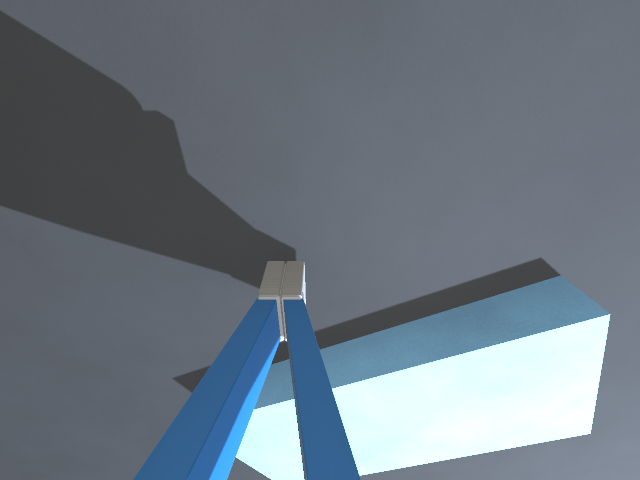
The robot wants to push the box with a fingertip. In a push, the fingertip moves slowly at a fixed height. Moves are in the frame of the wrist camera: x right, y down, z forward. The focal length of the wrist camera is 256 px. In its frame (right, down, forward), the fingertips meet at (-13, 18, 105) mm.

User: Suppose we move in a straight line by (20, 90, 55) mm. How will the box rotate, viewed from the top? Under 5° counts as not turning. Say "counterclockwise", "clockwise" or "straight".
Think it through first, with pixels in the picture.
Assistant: The push goes from (287, 283) to (331, 412).
In the picture, it goes mostly down.
The center of mass is at (389, 408). Projected to the push's height, it's at (387, 397).
The push's line passes left of the center of mass.
Pushing down, left of the center of mass, turns it counterclockwise.
Answer: counterclockwise

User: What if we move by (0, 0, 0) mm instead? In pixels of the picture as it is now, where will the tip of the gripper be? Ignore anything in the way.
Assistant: (287, 283)
